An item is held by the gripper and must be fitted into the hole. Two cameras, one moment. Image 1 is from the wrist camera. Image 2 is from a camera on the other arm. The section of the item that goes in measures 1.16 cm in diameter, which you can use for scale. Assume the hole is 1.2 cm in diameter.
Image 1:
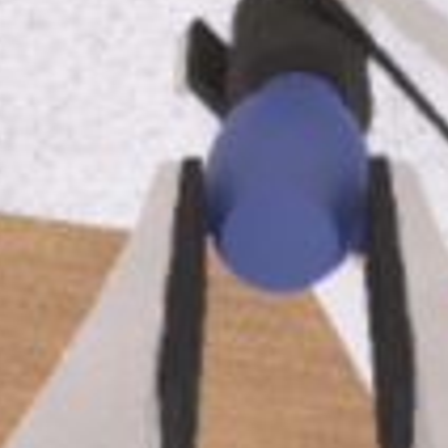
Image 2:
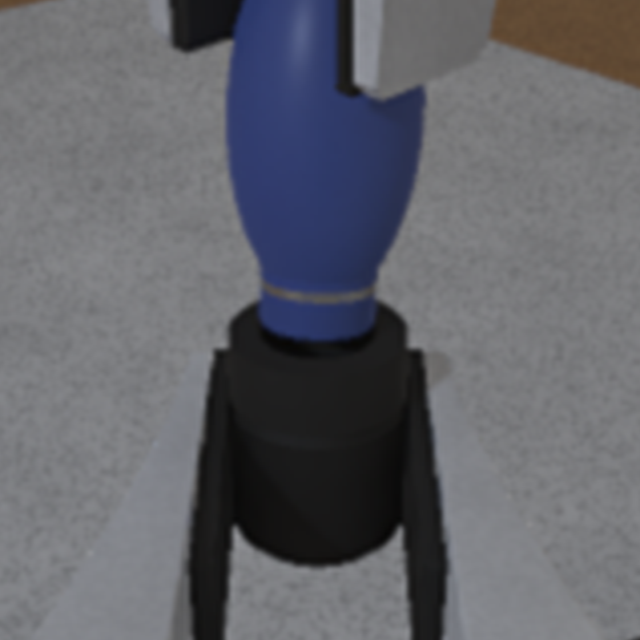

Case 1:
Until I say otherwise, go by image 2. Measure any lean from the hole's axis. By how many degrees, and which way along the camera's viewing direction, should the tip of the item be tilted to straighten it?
9° away from the camera

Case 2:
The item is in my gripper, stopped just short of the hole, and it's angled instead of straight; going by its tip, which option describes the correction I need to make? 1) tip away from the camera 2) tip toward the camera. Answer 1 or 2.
1

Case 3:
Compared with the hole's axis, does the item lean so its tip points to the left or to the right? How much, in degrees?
2° left
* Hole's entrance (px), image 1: [299, 111]
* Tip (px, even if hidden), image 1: [298, 115]
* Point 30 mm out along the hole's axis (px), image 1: [302, 250]
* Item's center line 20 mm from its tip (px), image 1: [288, 182]
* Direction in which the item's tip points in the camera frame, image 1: [0.05, -0.43, 0.90]
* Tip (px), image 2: [316, 320]
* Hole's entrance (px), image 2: [317, 330]
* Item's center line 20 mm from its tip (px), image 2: [324, 120]
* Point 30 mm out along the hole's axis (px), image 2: [317, 32]
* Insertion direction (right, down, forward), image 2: [0.00, 0.85, 0.52]
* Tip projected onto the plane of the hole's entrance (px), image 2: [316, 329]
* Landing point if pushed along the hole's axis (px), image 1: [298, 111]
